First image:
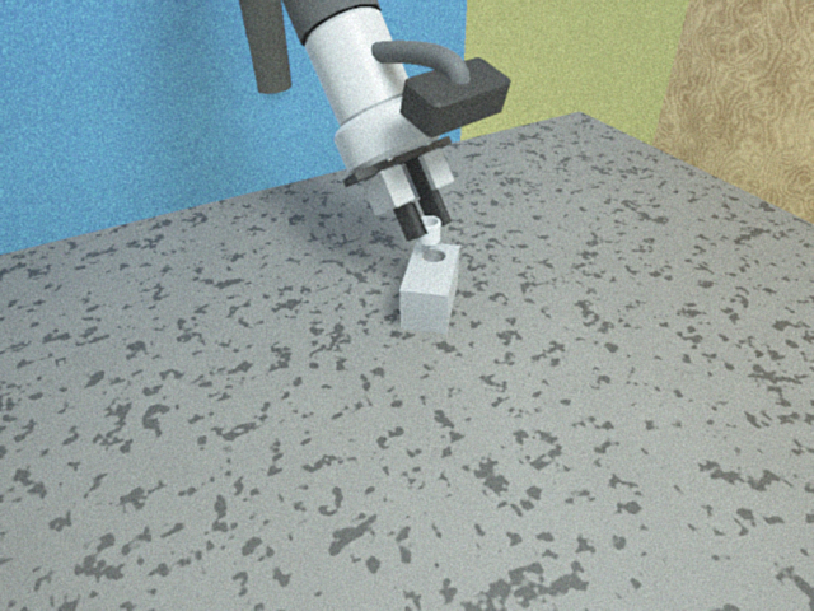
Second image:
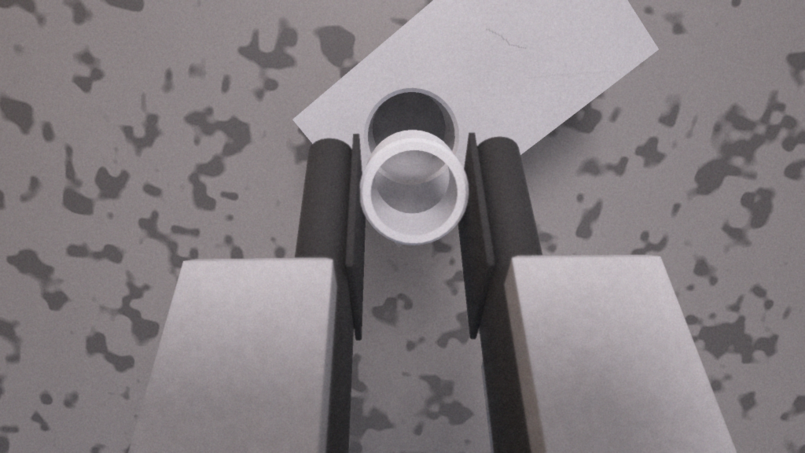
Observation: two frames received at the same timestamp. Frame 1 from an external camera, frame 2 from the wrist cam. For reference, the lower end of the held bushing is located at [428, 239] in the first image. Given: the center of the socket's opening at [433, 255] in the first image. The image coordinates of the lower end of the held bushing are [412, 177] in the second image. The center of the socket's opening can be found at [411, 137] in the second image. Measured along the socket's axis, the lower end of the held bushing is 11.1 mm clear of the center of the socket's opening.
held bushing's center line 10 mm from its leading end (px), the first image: [428, 227]
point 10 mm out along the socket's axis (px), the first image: [434, 243]
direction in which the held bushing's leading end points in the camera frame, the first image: [0.01, 0.78, 0.62]
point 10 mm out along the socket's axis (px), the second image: [413, 142]
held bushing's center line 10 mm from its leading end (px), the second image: [413, 187]
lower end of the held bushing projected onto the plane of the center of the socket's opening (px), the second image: [410, 168]
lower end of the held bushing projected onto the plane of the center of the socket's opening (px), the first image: [428, 251]

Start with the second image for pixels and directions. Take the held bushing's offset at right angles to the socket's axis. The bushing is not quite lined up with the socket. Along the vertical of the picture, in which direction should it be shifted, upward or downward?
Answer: Upward

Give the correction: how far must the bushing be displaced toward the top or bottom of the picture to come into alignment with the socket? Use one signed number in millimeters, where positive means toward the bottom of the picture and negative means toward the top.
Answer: -6 mm

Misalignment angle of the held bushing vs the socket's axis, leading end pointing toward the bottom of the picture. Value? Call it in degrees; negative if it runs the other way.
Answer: 0

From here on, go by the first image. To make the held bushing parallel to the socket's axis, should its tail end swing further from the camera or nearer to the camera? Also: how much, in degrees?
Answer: 1° nearer

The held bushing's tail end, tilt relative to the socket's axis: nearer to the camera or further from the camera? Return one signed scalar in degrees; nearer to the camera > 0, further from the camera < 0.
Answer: -1
